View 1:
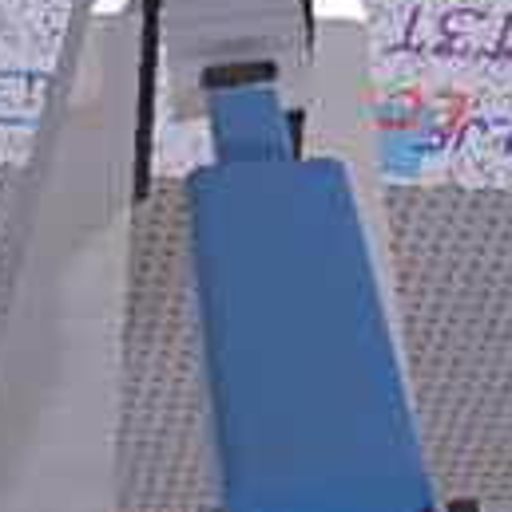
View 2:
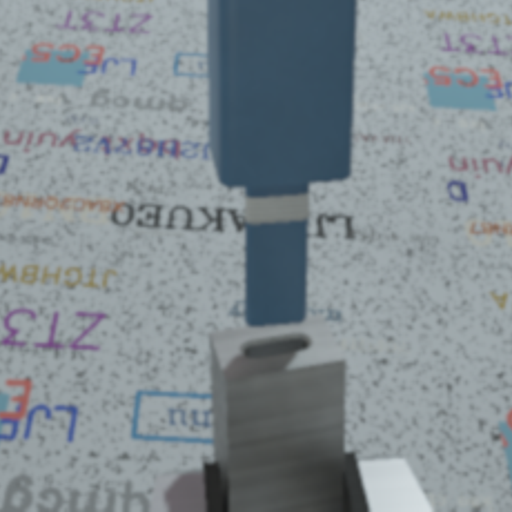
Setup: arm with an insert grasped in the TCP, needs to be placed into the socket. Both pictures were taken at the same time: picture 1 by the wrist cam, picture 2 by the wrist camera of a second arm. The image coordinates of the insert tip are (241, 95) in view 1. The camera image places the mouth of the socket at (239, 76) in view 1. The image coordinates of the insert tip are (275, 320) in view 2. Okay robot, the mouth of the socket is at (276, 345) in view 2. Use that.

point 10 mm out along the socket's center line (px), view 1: (250, 154)
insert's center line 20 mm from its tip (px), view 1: (273, 262)
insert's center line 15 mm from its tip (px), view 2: (277, 166)
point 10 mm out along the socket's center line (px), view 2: (275, 247)
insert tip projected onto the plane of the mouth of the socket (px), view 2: (275, 345)
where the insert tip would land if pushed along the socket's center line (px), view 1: (239, 76)
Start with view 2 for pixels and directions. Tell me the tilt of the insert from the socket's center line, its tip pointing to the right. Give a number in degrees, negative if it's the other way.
-1.2
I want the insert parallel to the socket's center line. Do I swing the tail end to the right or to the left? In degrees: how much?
left, 1.2°
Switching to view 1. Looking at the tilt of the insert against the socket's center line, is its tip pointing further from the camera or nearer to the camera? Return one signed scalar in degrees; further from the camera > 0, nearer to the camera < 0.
1.1
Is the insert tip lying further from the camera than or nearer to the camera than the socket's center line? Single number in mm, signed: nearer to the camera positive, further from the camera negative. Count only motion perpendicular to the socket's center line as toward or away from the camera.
0.0
